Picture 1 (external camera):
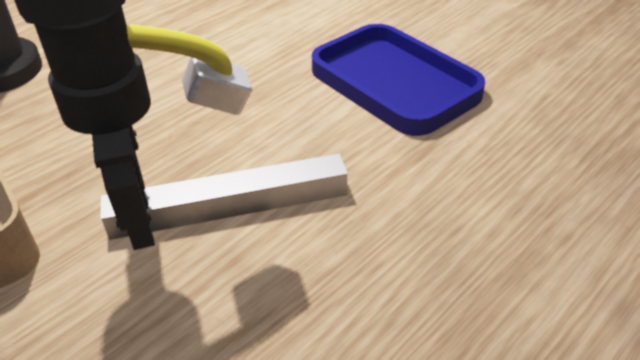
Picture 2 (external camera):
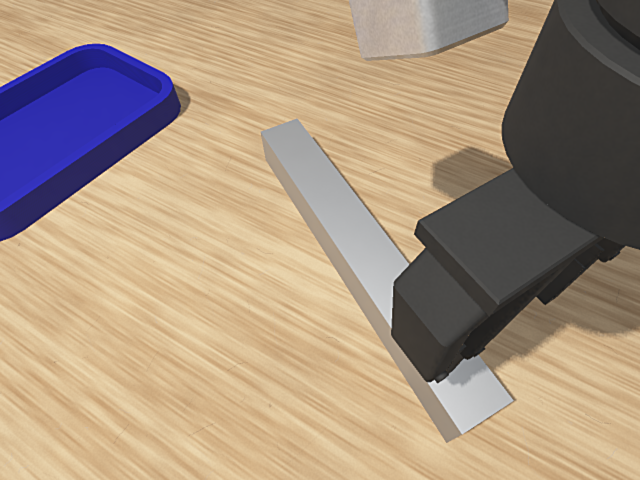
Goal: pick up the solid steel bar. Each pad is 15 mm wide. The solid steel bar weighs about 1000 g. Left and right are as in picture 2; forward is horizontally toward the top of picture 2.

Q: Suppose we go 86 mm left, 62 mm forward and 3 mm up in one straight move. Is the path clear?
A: Yes
